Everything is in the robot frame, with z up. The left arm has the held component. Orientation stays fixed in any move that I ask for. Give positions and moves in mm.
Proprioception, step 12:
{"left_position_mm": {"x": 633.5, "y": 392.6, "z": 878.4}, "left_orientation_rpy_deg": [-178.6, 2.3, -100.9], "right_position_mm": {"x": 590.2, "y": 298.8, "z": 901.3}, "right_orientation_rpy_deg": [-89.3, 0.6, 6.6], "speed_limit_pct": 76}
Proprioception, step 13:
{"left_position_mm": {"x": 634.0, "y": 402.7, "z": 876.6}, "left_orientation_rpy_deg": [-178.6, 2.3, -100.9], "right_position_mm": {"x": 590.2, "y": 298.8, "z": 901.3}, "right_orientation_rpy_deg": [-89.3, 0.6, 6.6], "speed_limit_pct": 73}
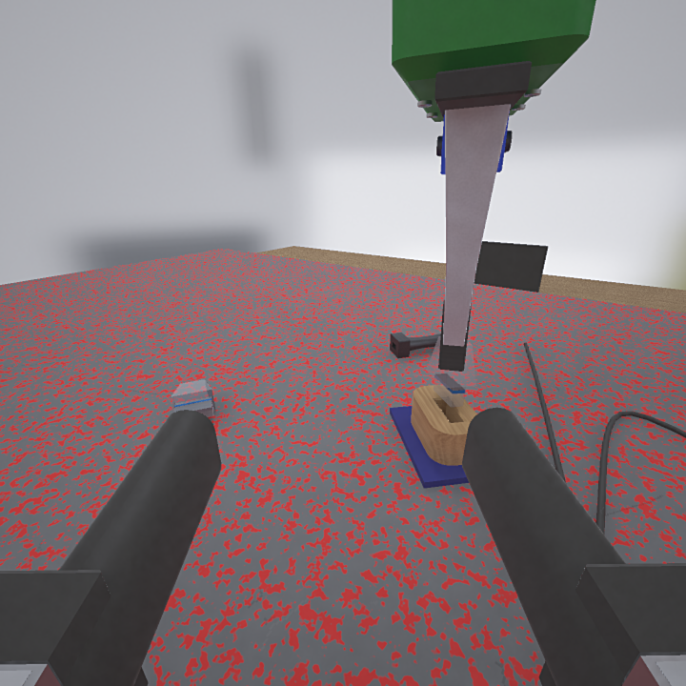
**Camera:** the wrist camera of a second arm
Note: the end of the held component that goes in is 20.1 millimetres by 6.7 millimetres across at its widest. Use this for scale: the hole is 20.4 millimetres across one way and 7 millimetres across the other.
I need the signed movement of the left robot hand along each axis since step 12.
{"x": 0.5, "y": 10.1, "z": -1.8}
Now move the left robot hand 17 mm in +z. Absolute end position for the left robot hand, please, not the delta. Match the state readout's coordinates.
{"x": 634.0, "y": 402.7, "z": 893.6}
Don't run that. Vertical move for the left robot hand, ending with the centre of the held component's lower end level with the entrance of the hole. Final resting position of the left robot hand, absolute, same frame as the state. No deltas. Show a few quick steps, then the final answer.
Now at {"x": 634.0, "y": 402.7, "z": 876.6}
Move by {"x": 0.0, "y": 0.0, "z": -2.1}
x: 634.0 + 0.0 = 634.0
y: 402.7 + 0.0 = 402.7
z: 876.6 - 2.1 = 874.5
Answer: {"x": 634.0, "y": 402.7, "z": 874.5}
